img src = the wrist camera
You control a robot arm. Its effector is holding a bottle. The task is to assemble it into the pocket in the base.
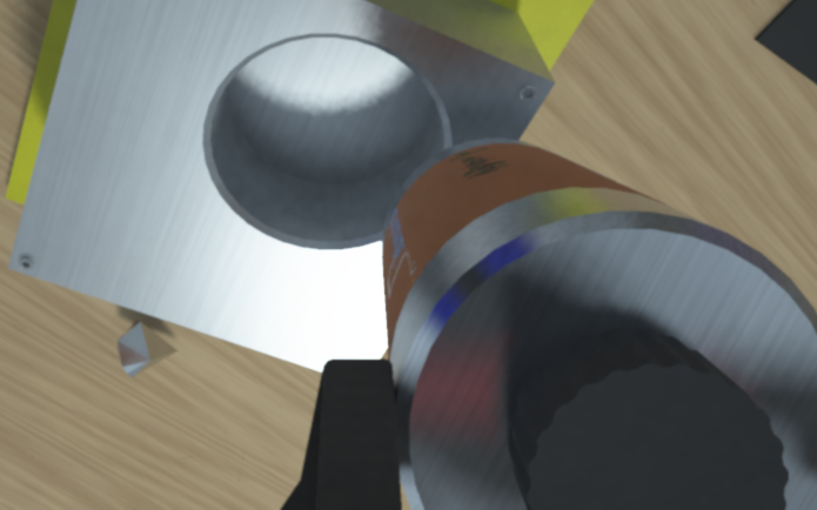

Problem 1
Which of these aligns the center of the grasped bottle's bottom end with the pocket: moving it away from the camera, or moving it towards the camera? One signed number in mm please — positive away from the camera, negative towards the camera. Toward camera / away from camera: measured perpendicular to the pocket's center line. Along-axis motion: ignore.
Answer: -22.8
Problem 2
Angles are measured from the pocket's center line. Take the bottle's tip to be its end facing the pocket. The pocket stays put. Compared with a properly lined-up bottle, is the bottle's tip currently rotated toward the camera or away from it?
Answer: The tip is rotated 23° away from the camera.
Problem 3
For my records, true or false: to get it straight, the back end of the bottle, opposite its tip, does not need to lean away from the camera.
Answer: False
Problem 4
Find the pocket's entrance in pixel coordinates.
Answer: (327, 151)
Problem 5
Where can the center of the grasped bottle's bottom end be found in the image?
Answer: (492, 247)
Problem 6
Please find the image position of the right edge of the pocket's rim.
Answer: (444, 140)
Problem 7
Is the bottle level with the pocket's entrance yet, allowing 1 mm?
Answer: no
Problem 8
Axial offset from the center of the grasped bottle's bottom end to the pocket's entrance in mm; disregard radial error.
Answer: 22.4 mm
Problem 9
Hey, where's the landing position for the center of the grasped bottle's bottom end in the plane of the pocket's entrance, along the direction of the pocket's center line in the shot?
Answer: (481, 203)
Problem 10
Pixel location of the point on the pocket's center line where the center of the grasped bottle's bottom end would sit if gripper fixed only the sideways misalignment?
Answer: (323, 192)
